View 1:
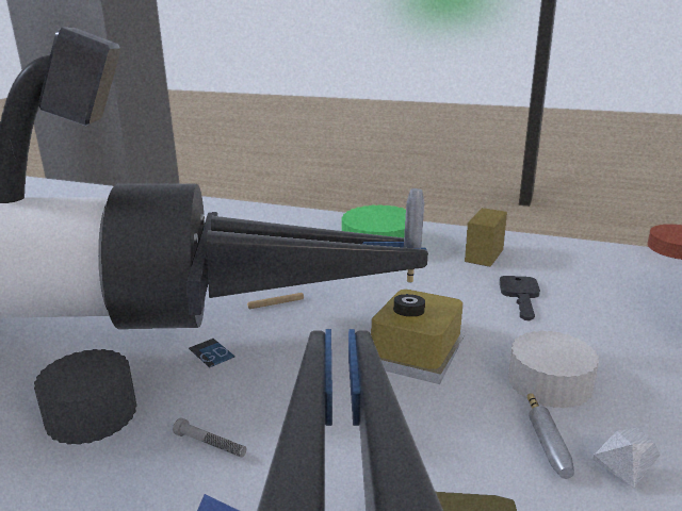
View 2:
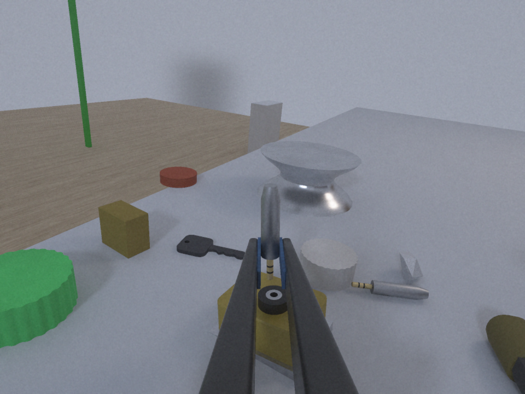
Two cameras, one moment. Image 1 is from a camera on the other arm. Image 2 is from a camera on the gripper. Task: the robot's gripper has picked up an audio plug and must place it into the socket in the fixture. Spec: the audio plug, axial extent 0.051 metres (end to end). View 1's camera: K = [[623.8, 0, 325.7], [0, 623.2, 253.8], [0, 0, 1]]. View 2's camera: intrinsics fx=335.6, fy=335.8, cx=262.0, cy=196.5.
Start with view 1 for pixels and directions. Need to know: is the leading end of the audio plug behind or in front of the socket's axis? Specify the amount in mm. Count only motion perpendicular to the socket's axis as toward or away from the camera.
behind, 2 mm
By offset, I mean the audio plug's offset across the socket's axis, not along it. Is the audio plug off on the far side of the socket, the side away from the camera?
Yes
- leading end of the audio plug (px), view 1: (409, 281)
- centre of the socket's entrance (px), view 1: (409, 300)
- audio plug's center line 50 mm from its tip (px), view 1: (416, 192)
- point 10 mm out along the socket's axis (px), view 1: (410, 283)
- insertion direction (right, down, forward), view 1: [-0.02, 0.94, 0.33]
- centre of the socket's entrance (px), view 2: (273, 294)
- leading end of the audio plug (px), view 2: (269, 278)
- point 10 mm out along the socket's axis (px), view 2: (274, 278)
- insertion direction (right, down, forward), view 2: [0.00, 0.94, 0.34]
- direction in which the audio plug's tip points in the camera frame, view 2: [0.00, 0.94, 0.34]
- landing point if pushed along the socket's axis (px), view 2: (269, 294)
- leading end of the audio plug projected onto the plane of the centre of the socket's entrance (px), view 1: (408, 298)
